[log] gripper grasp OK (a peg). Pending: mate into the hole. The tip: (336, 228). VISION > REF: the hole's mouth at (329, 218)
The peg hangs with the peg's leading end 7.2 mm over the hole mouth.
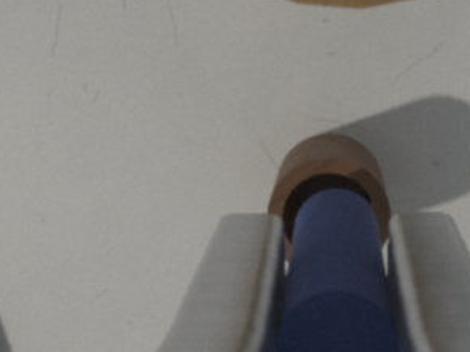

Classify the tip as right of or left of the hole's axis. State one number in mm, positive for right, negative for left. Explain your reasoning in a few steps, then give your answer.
Tip at (336, 228), hole at (329, 218)
Gap along the axis ≈ 7.2 mm
Pushed straight in, it lands at (336, 217)
Its miss has a component of 7.2 px right
Scale that way ≈ 5.76 px/mm
Offset = 7.2 / 5.76 = 1.2 mm
Final answer: 1.2
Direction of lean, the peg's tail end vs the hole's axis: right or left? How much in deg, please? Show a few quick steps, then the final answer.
Tip at (336, 228)
30 mm back along its center line: (336, 292)
If it were straight, that would be at (336, 292)
The difference has a component of 0.4 px left
At about 7.65 px/mm, that's 0.4 / 7.65 = 0.1 mm
Its tail end leans asin(0.1 / 30) = 0° that way
Final answer: 0 degrees
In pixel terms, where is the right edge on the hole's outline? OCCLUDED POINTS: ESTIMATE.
(376, 219)
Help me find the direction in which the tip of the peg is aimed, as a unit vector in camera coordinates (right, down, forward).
[0.02, -0.20, 0.98]
